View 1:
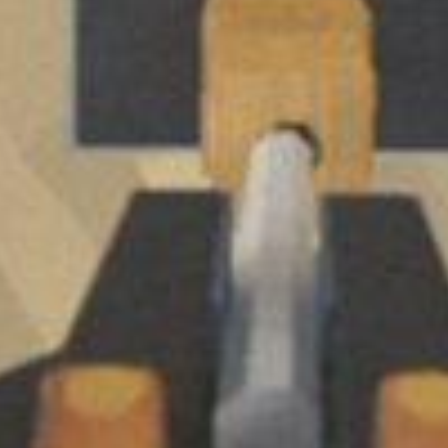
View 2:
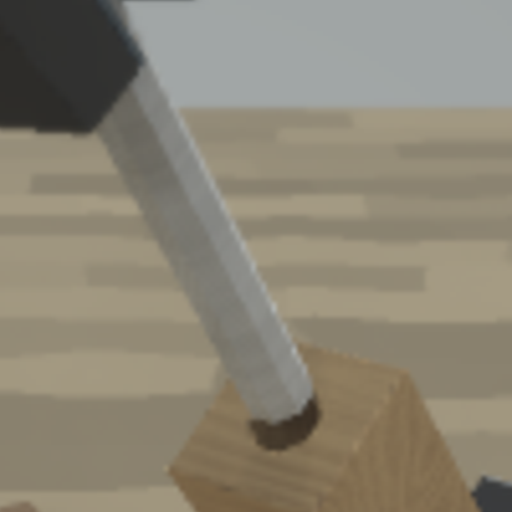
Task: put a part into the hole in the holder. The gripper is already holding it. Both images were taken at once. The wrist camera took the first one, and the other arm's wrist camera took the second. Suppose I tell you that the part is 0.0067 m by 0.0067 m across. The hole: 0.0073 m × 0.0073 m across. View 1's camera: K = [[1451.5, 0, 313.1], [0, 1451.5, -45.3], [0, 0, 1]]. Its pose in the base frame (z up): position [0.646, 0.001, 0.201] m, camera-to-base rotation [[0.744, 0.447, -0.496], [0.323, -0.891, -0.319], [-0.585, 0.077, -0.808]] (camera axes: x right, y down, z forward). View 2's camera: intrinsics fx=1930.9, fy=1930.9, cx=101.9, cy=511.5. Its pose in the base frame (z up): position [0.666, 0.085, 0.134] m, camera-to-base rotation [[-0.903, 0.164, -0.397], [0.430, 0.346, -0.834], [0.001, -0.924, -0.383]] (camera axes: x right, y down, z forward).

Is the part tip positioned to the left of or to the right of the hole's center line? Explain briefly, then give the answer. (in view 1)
Tip at [281, 160], hole at [291, 154]
Gap along the axis ≈ 2.6 mm
Pushed straight in, it lands at [281, 154]
Its miss has a component of 10.2 px left
Scale that way ≈ 8.5 px/mm
Offset = 10.2 / 8.5 = 1.2 mm
Answer: Left
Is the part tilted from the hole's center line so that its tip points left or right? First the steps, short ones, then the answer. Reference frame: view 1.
Tip at [281, 160]
50 mm back along its center line: [274, 303]
If it were straight, that would be at [293, 317]
The difference has a component of 18.9 px left
At about 12.25 px/mm, that's 18.9 / 12.25 = 1.5 mm
Its rear end leans asin(1.5 / 50) = 2° that way, so its tip points right
Answer: Right
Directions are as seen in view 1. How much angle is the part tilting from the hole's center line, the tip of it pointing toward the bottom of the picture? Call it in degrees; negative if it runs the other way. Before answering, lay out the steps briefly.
Tip at [281, 160]
50 mm back along its center line: [274, 303]
If it were straight, that would be at [293, 317]
The difference has a component of 14.6 px toward the top of the picture
At about 11.81 px/mm, that's 14.6 / 11.81 = 1.2 mm
Its rear end leans asin(1.2 / 50) = 1° that way, so its tip points toward the bottom of the picture
Answer: 1
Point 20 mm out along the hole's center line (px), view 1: [296, 202]
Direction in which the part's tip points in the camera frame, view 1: [-0.01, -0.09, 1.00]
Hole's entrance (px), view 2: [284, 419]
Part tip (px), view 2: [280, 394]
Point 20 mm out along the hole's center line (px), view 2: [209, 294]
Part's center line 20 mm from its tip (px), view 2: [211, 263]
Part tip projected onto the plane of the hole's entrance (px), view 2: [289, 409]
